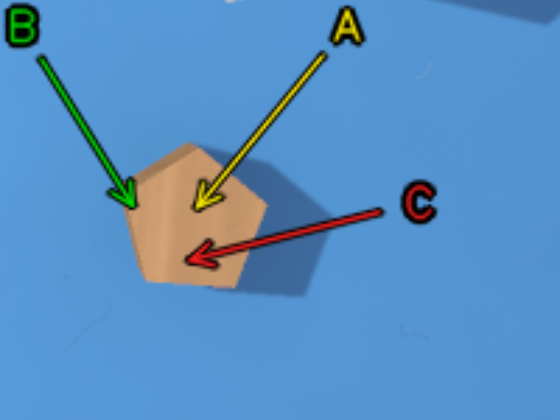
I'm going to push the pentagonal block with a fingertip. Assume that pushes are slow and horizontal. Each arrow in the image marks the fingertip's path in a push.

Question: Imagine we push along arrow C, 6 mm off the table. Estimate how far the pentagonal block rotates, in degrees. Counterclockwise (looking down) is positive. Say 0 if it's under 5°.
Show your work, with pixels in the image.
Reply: The push goes from [379, 212] to [190, 259].
In the image, it goes mostly left.
The center of mass is at [188, 217]. Projected to the push's height, it's at [185, 214].
The push's line passes below the center of mass.
Pushing left, below the center of mass, turns it clockwise.
Answer: -24
